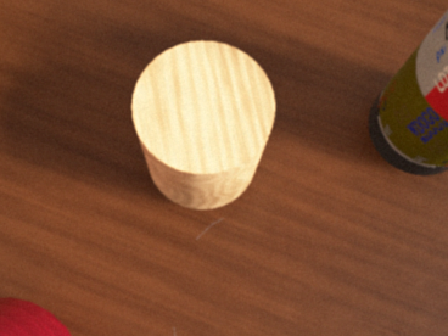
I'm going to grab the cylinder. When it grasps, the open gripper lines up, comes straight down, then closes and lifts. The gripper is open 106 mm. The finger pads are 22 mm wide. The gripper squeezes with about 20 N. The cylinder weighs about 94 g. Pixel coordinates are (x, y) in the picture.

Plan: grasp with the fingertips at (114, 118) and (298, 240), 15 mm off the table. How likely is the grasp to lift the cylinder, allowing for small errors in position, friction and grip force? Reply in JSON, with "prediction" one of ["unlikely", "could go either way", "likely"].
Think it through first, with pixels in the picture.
Way in: clear.
The fingers overlap it by 49 mm from their tips.
Width at the pads: 56 mm
Once gripped, the pads press on it head-on.
Weight: about 94 g
Center of mass: (202, 134), 13 mm horizontally from the middle of where it's gripped
The pads can hold that.
Answer: {"prediction": "likely"}
